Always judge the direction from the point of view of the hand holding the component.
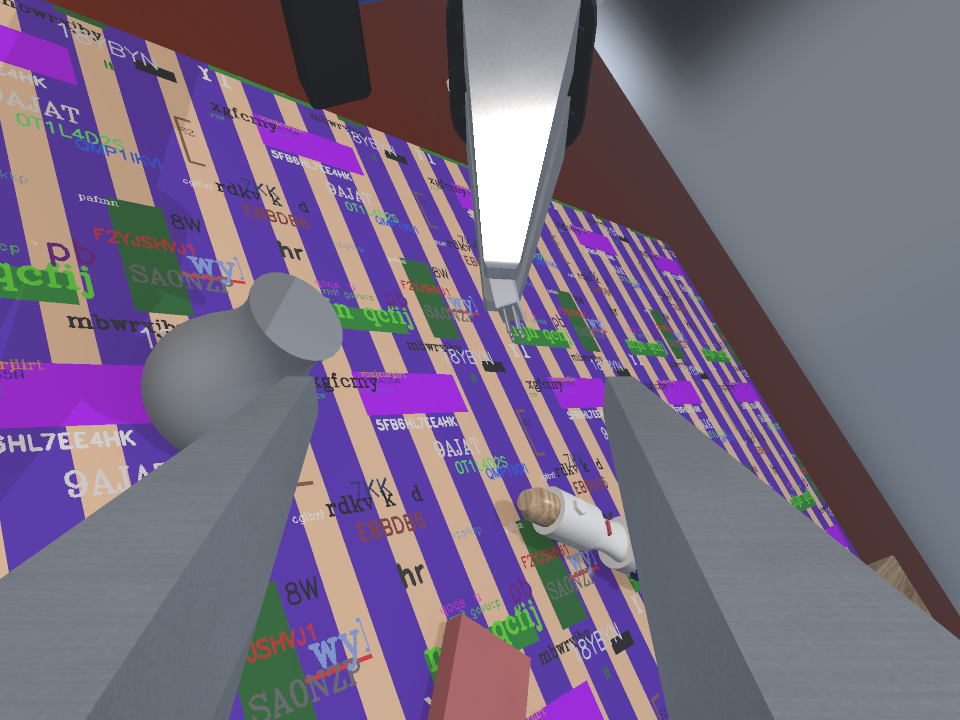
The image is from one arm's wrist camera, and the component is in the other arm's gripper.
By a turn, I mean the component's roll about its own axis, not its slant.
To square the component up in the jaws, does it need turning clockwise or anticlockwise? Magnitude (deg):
anticlockwise, 16°

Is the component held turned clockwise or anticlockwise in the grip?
clockwise
